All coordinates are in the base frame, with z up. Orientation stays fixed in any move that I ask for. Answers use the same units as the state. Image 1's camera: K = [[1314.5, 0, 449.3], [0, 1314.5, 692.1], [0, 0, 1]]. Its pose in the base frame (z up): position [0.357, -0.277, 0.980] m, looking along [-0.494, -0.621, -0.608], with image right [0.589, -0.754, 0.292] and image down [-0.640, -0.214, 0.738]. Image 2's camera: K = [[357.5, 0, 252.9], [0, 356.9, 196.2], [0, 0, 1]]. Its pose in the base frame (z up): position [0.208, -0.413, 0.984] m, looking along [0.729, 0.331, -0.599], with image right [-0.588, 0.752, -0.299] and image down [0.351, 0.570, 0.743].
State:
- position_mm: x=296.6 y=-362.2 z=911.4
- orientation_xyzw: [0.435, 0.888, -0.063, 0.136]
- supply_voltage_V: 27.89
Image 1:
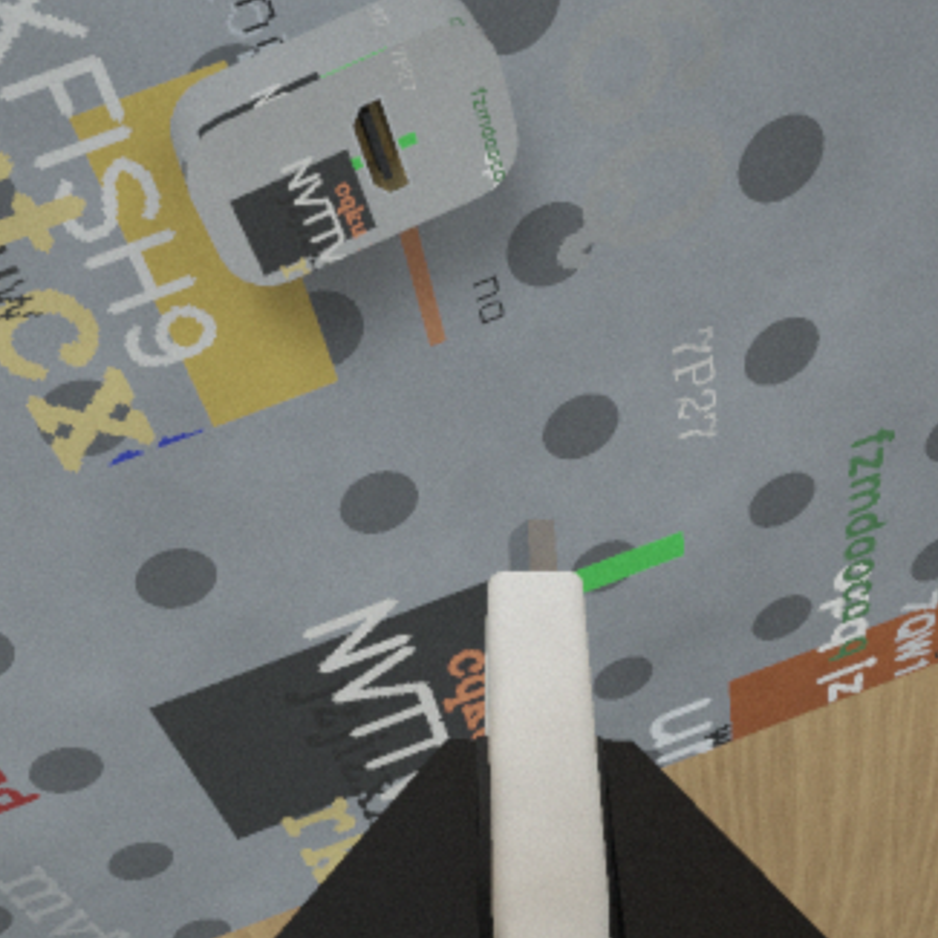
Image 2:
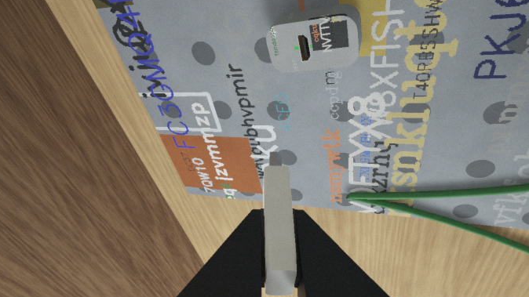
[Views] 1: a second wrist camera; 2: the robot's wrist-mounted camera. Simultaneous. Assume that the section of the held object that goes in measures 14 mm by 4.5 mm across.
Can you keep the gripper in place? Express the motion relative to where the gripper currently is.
x=0.0 y=0.0 z=0.0

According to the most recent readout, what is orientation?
[0.435, 0.888, -0.063, 0.136]
